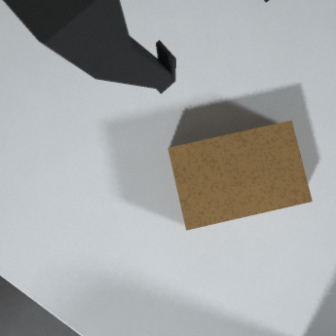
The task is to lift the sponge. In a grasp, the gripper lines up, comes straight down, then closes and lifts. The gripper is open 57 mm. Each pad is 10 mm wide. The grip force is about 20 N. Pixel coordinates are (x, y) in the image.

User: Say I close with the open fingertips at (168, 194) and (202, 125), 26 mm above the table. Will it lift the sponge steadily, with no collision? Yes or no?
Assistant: No
